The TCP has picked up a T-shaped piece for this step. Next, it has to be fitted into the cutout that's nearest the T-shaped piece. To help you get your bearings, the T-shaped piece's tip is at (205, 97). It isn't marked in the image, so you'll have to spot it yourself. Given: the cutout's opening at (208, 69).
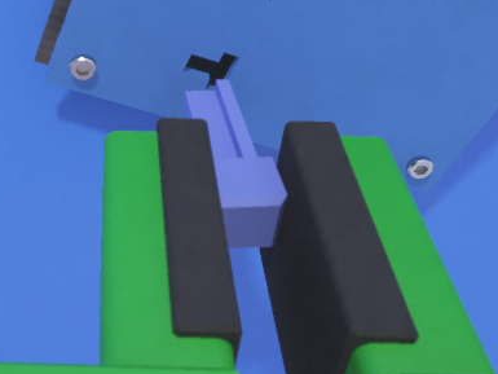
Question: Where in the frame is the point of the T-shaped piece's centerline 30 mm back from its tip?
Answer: (246, 225)

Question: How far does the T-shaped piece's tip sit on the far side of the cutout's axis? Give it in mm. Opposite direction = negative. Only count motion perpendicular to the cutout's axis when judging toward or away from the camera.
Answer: 3

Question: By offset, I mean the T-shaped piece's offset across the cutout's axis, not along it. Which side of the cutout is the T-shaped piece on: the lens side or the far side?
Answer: the far side

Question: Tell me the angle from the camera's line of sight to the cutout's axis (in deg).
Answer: 34°

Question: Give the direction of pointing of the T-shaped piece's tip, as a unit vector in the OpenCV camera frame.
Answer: [-0.06, -0.60, 0.80]

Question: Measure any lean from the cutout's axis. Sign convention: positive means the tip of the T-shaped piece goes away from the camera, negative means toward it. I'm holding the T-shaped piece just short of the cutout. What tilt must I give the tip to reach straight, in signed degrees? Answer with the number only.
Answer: 2

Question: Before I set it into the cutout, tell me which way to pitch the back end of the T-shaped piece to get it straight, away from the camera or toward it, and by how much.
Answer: Toward the camera by 2°

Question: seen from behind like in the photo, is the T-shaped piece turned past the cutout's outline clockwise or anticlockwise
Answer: anticlockwise

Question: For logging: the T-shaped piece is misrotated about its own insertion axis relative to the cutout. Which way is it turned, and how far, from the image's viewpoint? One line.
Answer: counterclockwise 18 degrees

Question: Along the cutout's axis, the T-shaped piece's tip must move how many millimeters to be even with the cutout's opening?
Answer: 4 mm

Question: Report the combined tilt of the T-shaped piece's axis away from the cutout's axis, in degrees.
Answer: 5°
